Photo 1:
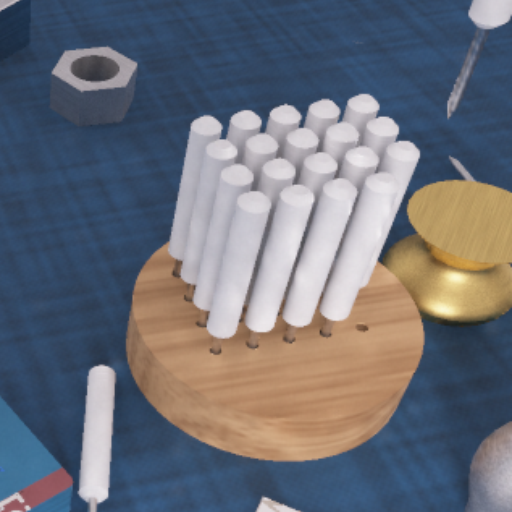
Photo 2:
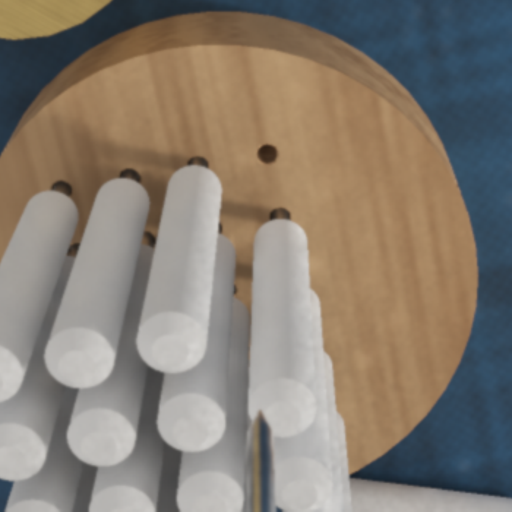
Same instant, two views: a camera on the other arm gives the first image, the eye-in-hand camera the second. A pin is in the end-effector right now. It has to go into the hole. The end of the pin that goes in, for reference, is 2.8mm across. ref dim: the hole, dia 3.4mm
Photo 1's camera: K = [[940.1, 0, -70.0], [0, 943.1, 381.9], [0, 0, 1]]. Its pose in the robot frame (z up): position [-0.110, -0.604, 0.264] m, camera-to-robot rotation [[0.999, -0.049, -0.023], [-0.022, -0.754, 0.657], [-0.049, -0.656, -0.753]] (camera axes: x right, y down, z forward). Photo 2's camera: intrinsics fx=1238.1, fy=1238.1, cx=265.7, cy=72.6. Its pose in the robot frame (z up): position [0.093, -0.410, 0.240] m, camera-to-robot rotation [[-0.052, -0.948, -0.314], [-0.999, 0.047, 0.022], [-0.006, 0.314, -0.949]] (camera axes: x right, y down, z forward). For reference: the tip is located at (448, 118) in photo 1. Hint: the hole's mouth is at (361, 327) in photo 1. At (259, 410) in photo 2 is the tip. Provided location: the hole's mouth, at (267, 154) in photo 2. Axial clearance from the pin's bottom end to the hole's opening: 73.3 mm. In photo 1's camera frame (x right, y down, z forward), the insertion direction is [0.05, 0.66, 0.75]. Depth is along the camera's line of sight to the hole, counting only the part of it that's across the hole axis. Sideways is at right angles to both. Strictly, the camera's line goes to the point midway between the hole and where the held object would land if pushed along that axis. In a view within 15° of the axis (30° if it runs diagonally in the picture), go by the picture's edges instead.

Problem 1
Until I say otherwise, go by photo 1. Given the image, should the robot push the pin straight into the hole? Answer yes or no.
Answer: Yes. It's lined up and straight, so slide it straight in.
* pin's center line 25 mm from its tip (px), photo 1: (485, 24)
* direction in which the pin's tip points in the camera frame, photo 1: [0.08, 0.64, 0.76]
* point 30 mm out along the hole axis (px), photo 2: (266, 234)
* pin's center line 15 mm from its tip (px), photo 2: (261, 503)
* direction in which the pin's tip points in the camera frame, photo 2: [-0.01, -0.34, 0.94]
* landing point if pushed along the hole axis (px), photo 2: (264, 155)
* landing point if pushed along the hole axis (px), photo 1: (360, 326)
